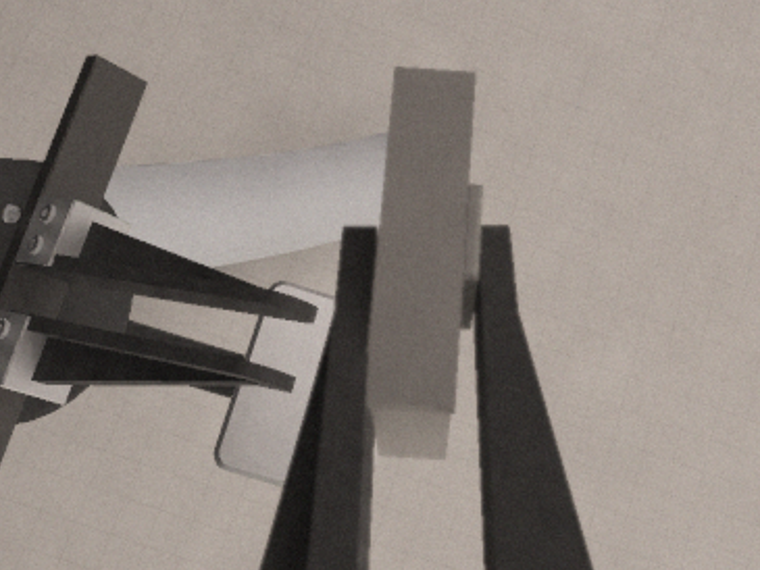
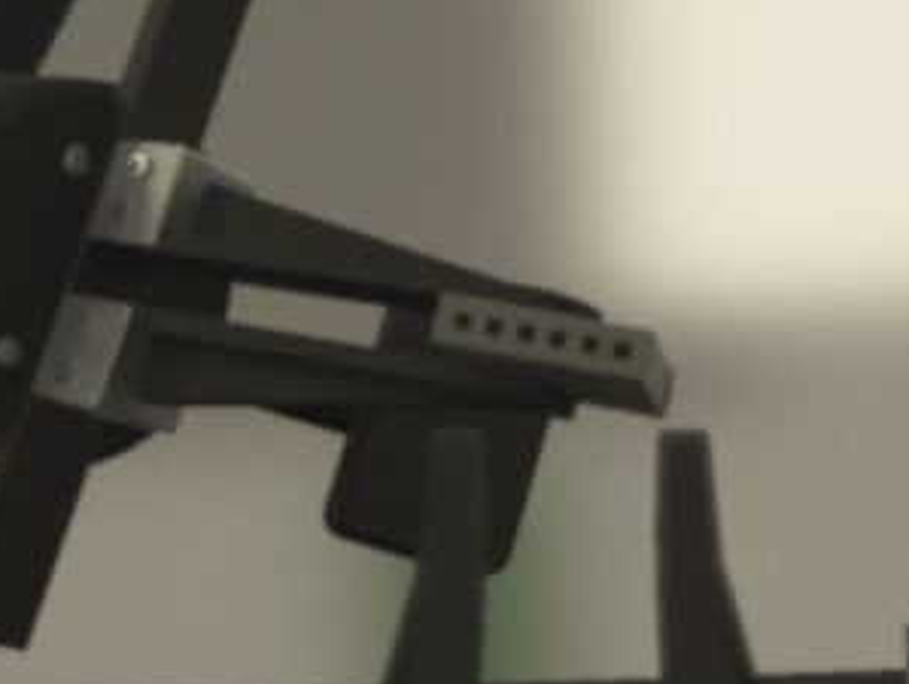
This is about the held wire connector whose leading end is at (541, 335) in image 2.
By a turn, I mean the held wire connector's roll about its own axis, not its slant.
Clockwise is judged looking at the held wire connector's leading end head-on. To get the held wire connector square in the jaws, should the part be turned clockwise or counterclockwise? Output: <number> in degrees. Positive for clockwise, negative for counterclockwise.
4
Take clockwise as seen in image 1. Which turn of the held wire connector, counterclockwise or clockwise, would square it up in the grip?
Counterclockwise
